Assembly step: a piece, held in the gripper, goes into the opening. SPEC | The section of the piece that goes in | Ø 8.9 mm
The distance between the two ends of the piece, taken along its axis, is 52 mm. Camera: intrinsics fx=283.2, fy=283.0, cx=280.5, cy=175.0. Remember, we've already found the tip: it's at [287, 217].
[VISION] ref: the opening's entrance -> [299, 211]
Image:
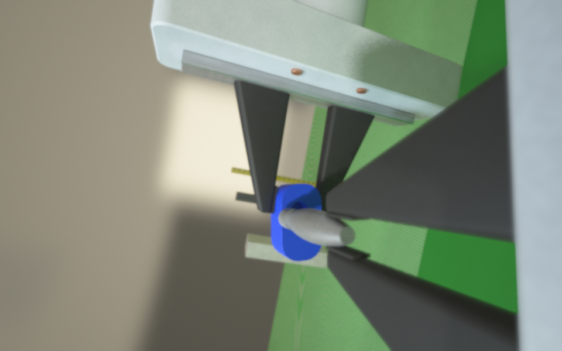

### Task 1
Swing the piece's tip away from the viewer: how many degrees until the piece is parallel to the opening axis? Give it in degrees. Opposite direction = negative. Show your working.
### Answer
Tip at [287, 217]
50 mm back along its center line: [344, 234]
If it were straight, that would be at [351, 235]
The difference has a component of 7.2 px toward the viewer
At about 3.03 px/mm, that's 7.2 / 3.03 = 2.4 mm
Its tail end leans asin(2.4 / 50) = 3° that way, so its tip points away from the viewer
=> -3

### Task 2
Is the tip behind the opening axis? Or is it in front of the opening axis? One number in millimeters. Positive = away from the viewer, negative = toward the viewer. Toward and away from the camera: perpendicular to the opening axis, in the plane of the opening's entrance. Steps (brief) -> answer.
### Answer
Tip at [287, 217], opening at [299, 211]
Gap along the axis ≈ 7.2 mm
Pushed straight in, it lands at [282, 216]
Its miss has a component of 15.7 px toward the viewer
Scale that way ≈ 1.93 px/mm
Offset = 15.7 / 1.93 = 8.1 mm
=> -8.1
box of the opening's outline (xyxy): [290, 201, 307, 220]
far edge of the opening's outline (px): [307, 213]
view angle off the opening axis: 24 degrees
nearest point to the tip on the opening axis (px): [305, 212]
